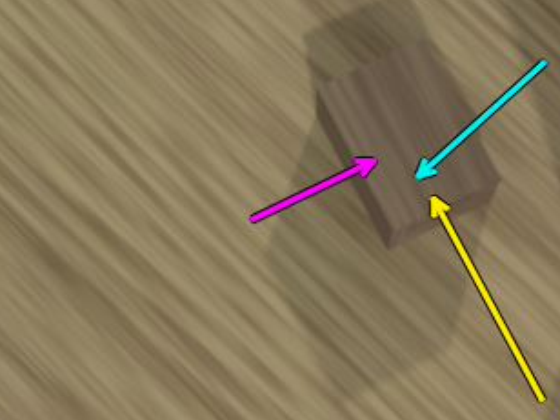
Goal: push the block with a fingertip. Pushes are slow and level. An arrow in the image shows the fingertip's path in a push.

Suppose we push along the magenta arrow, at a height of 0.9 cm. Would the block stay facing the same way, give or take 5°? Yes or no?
Yes
